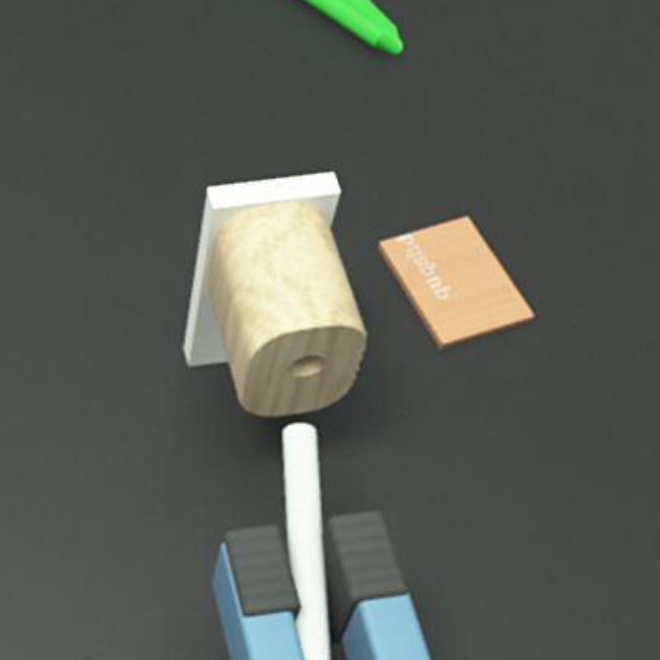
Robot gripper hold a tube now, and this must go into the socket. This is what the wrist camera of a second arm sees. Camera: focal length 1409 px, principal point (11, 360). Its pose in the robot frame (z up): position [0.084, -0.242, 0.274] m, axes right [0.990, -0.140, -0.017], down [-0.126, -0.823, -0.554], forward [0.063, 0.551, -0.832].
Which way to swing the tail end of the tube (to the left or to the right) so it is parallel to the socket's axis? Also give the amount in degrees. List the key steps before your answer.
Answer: Tip at (299, 432)
30 mm back along its center line: (307, 577)
If it were straight, that would be at (341, 575)
The difference has a component of 33.5 px to the left
At about 5.68 px/mm, that's 33.5 / 5.68 = 5.9 mm
Its tail end leans asin(5.9 / 30) = 11° that way, so its tip points to the right
Answer: right, 11°
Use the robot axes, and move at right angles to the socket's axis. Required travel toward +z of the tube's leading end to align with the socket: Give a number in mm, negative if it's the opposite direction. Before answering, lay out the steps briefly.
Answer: Move to the right ≈ 5.0 mm, along [0.95, 0.00, 0.30]
Move further from the camera ≈ 1.4 mm, along [0.30, 0.00, -0.95]
z: 5.0 × 0.3 + 1.4 × -0.95 = 0.2 mm
Answer: +0.2
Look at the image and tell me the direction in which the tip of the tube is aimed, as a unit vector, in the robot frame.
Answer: [0.20, 0.98, 0.01]
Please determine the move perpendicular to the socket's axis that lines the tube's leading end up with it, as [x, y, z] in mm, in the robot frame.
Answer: [5.2, 0.0, 0.1]
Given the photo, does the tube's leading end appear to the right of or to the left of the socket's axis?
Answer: left
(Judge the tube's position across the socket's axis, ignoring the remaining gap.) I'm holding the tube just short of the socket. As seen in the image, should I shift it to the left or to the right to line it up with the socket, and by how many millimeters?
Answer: To the right, 5.0 mm
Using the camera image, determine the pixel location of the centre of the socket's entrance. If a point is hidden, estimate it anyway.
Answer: (306, 365)
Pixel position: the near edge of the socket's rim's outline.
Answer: (304, 356)
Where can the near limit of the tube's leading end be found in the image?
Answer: (297, 424)
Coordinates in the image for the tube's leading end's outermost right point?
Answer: (315, 430)
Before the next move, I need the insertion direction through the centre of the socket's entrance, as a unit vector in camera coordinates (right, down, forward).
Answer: [-0.14, -0.82, 0.55]
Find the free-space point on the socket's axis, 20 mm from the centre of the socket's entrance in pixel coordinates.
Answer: (333, 453)
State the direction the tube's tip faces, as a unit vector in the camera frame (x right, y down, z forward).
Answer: [0.06, -0.84, 0.55]
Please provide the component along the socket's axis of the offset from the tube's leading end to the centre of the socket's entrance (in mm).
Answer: 14.5 mm
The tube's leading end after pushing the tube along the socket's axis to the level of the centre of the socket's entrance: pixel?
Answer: (280, 369)
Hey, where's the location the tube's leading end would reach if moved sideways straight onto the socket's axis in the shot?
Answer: (326, 428)
